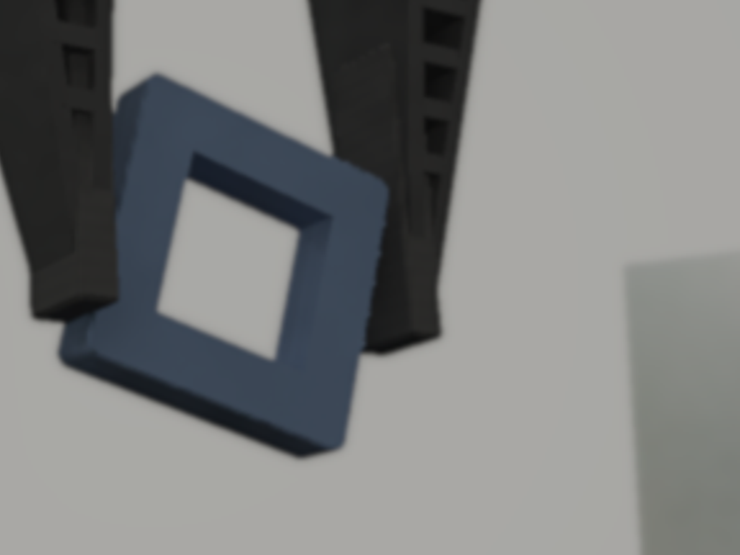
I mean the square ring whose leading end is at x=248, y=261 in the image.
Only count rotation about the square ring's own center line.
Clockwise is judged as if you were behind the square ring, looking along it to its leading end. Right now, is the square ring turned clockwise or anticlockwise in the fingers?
Anticlockwise
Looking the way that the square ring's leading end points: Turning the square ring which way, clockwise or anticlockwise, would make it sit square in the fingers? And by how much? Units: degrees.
Clockwise, 16°
